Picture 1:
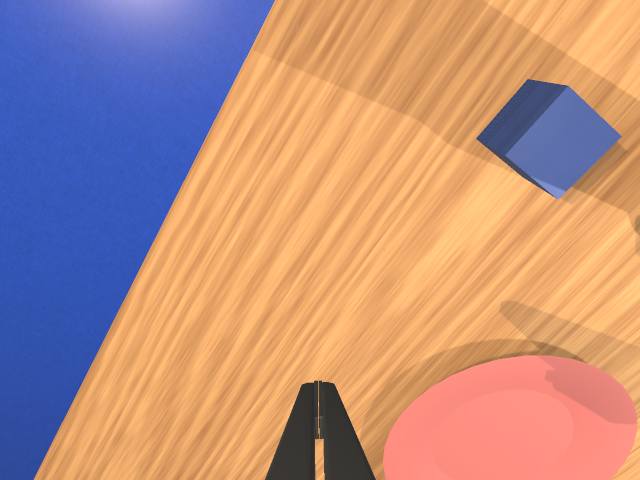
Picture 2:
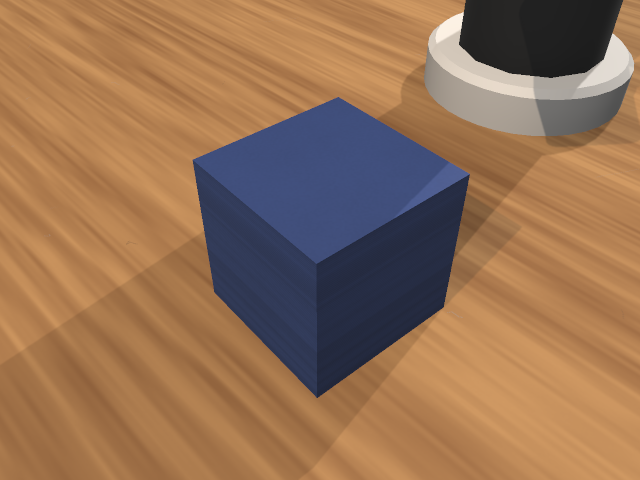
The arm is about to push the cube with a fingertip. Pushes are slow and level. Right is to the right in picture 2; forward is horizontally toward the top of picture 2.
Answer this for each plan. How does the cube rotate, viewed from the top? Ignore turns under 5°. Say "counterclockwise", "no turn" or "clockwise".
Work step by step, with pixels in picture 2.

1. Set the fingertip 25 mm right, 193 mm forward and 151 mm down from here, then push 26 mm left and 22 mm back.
Center of mass: [328, 239]
Path: [453, 118] to [369, 161]
The line of the push goes through the center of mass.
That leaves almost no lever to turn it.
Answer: no turn
